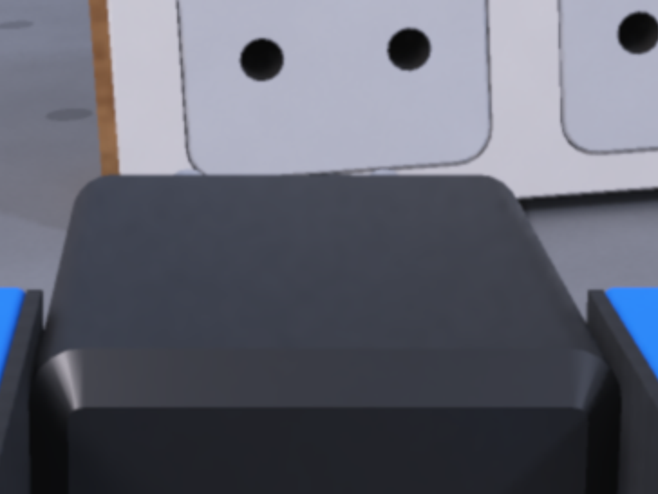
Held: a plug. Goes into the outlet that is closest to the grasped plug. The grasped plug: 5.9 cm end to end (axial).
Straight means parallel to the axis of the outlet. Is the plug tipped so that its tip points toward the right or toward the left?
Its tip points toward the right.
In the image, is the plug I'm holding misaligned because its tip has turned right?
Yes
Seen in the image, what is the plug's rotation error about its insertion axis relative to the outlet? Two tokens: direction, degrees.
clockwise 3.5
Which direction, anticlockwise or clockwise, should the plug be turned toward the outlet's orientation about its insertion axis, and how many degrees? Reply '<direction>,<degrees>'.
anticlockwise,3.5
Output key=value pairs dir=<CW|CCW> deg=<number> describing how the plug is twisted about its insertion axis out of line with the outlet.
dir=CW deg=3.5
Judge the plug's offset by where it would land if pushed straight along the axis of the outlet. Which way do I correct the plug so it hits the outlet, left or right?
right
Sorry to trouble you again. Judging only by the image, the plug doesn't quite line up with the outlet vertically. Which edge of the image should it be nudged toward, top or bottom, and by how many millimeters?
Top, 0.8 mm
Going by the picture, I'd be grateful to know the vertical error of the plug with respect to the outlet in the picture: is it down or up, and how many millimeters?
Down, 0.8 mm
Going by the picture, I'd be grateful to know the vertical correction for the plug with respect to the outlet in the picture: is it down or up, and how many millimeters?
Up, 0.8 mm
